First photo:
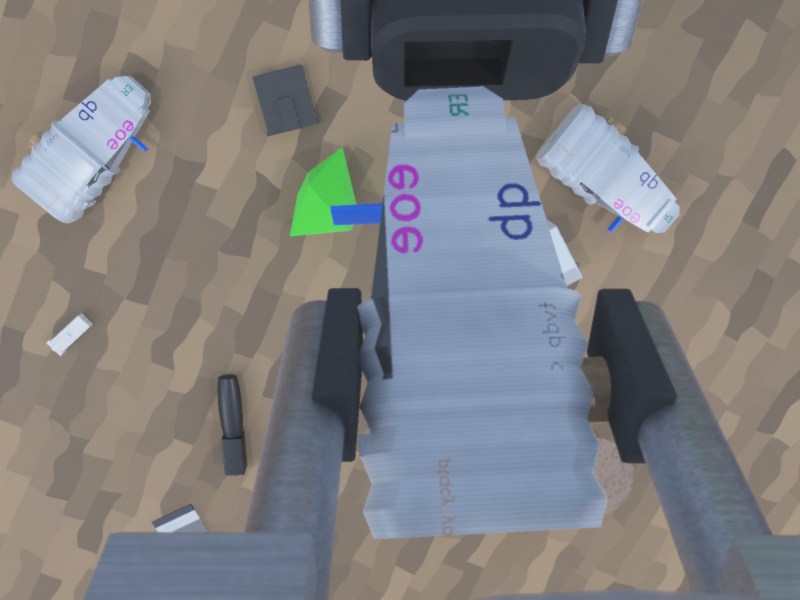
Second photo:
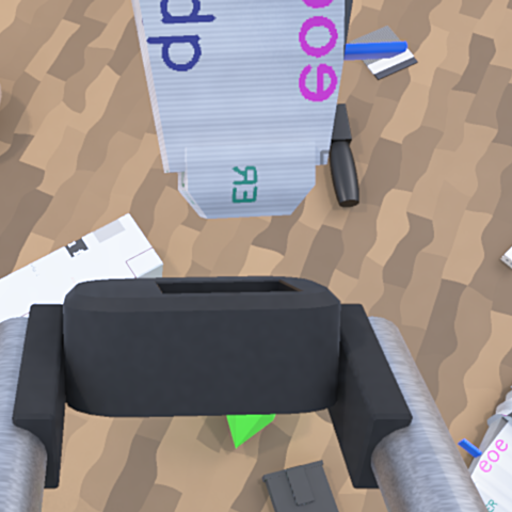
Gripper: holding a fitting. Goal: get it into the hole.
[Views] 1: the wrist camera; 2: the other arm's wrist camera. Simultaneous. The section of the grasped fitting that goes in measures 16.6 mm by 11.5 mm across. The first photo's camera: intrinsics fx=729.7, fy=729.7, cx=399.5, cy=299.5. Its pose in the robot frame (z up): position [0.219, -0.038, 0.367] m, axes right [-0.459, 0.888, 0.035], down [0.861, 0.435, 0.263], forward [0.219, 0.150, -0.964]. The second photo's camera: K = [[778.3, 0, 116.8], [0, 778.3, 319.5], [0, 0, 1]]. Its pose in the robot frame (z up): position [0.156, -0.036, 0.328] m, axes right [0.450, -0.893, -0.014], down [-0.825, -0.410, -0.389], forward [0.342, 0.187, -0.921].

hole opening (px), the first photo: (455, 65)
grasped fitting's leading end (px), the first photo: (449, 100)
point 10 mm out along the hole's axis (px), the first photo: (458, 112)
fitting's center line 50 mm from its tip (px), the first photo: (472, 379)
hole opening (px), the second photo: (225, 286)
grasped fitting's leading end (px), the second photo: (243, 215)
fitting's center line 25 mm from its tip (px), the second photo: (240, 26)
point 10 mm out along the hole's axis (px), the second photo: (225, 216)
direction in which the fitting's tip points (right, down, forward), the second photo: [0.05, 0.98, 0.17]
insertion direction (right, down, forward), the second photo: [0.01, 0.99, 0.17]
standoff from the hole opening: 10.3 mm
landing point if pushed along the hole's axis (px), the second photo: (242, 289)
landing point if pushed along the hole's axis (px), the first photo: (447, 50)

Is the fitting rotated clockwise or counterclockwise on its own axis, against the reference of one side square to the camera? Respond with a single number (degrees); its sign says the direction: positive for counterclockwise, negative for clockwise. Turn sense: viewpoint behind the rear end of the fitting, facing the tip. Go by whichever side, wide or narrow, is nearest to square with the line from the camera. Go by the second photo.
11

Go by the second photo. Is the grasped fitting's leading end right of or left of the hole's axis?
right

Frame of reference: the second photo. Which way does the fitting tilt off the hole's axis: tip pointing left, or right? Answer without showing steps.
right

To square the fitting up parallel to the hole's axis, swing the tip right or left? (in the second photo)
left

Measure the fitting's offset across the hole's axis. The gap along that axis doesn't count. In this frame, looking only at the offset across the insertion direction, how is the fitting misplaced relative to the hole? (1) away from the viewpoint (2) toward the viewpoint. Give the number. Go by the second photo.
2

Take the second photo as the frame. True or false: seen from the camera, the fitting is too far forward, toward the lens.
True

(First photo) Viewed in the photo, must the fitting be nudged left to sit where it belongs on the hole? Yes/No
No

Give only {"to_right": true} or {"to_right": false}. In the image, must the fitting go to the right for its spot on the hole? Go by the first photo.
{"to_right": true}
